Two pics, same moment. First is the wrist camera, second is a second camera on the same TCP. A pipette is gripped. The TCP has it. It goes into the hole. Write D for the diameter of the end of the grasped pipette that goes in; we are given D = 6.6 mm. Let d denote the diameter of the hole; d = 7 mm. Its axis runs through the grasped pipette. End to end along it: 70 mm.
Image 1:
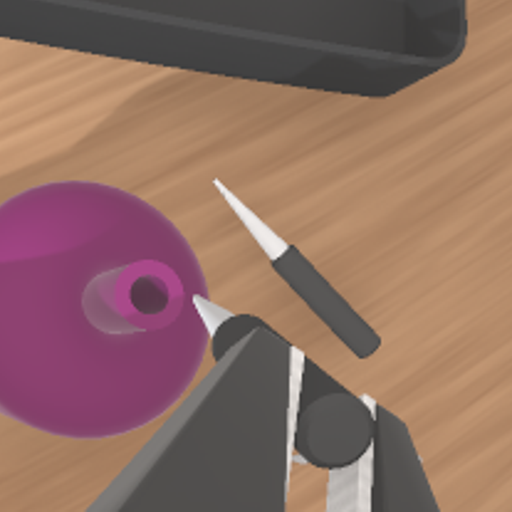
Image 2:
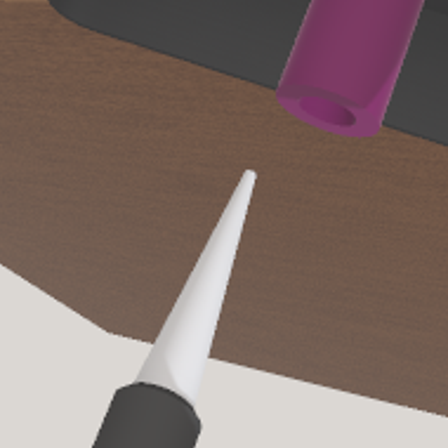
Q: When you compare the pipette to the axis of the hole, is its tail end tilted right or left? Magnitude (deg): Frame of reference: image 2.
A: 0°
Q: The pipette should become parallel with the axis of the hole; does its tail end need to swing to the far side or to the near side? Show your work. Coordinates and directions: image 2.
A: If it were straight, the pipette would be seen about 73° from end-on
It's seen about 56° from end-on
Its tail end leans 73 - 56 = 17° to the near side, so its tip points to the far side
=> Far side
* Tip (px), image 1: [196, 298]
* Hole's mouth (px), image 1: [149, 294]
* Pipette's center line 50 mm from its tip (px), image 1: [284, 384]
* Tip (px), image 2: [250, 173]
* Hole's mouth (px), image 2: [326, 111]
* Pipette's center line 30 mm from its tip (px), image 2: [157, 411]
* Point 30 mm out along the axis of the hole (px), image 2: [235, 360]
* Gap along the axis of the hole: 10.3 mm
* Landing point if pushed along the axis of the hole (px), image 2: [281, 93]
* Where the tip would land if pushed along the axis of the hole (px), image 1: [179, 301]
